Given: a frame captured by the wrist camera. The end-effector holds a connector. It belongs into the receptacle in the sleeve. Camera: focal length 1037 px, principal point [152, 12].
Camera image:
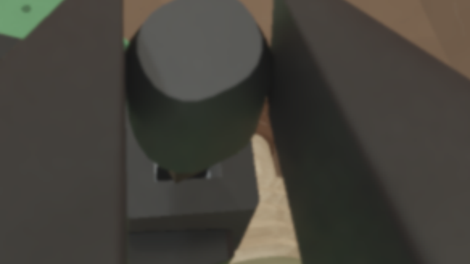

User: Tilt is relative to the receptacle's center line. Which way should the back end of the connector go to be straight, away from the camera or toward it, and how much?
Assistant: Away from the camera, 6 degrees.

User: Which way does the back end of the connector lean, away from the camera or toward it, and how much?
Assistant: Toward the camera, 6 degrees.

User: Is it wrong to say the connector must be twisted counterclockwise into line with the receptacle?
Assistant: Yes

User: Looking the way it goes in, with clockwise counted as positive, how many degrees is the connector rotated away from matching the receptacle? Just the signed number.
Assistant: -21

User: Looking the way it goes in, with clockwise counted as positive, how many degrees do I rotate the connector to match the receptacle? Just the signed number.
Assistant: +21

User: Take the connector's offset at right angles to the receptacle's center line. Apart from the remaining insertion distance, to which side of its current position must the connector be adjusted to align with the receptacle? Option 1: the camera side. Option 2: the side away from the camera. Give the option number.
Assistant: 2

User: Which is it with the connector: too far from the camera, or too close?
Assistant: Too close to the camera, 2.4 mm.

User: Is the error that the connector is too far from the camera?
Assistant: No

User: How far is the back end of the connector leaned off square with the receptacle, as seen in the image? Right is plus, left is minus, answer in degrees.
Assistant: -2°
